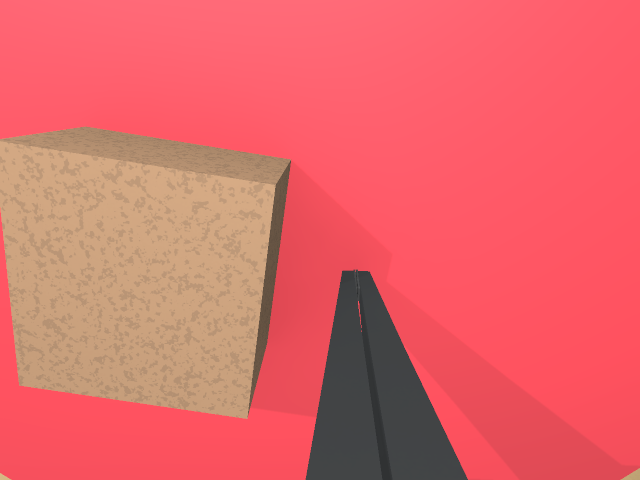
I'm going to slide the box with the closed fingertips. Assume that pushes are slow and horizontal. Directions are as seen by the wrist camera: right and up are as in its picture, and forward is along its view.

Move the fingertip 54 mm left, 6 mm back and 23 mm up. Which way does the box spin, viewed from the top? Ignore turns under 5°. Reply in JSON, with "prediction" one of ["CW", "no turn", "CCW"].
{"prediction": "CCW"}

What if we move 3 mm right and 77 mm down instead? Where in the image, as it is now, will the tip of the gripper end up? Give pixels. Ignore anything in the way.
(362, 476)
